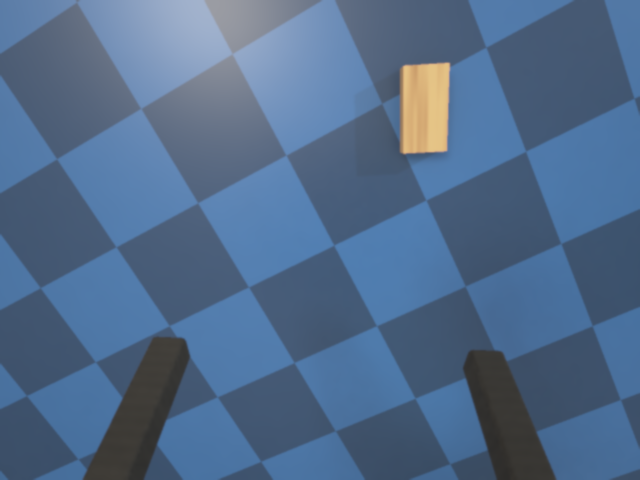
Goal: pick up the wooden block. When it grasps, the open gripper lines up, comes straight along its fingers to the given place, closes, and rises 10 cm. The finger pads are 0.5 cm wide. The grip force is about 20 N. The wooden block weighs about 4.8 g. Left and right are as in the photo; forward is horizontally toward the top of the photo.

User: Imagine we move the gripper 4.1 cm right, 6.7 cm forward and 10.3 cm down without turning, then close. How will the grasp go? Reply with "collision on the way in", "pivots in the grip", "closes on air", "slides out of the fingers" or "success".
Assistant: success

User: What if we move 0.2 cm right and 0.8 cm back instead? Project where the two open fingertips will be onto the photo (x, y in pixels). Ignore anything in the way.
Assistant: (198, 374) and (469, 385)

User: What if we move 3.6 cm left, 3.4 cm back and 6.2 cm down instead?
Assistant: (166, 340) and (330, 346)

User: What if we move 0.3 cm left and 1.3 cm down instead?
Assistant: (194, 324) and (441, 334)

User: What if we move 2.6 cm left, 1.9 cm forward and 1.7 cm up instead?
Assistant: (33, 307) and (373, 320)

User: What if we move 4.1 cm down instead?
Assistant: (228, 288) and (428, 296)

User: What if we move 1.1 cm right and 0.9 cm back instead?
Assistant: (232, 376) and (503, 387)

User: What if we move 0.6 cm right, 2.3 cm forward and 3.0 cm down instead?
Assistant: (233, 237) and (460, 245)

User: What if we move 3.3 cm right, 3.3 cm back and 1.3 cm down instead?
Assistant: (314, 421) and (547, 431)
